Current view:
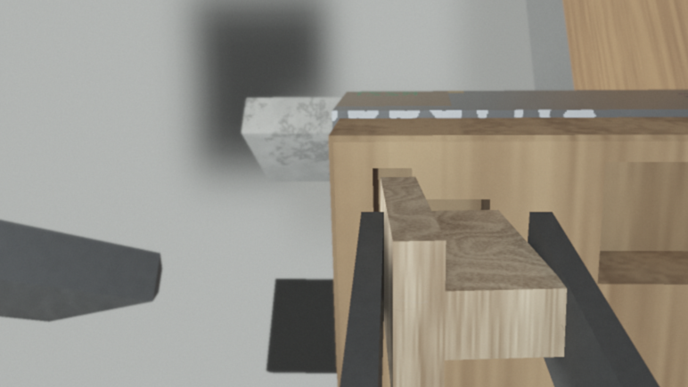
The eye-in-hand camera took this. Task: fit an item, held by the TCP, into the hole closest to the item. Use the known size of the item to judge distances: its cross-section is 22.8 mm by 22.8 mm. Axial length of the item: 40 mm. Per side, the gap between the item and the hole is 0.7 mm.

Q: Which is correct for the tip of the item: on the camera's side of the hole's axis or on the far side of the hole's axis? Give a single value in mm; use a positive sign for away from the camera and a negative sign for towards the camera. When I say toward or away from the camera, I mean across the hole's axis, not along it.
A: -1.4
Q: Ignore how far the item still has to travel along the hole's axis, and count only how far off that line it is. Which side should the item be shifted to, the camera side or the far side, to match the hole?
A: The far side, 1.4 mm.
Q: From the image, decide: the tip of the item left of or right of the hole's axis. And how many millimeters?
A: 1.5 mm right
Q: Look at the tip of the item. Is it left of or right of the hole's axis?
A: right
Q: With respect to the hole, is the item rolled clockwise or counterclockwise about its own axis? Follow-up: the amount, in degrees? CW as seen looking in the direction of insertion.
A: 1° clockwise
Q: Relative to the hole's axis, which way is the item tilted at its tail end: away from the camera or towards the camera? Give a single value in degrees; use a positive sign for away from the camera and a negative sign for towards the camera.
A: -4
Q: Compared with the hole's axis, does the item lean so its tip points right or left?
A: left
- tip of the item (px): (439, 234)
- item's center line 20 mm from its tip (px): (455, 270)
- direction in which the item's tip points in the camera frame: [-0.06, -0.14, 0.99]
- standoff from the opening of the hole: 9.4 mm
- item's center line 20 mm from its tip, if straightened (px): (443, 280)
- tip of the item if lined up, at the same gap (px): (432, 241)
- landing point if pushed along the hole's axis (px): (438, 217)
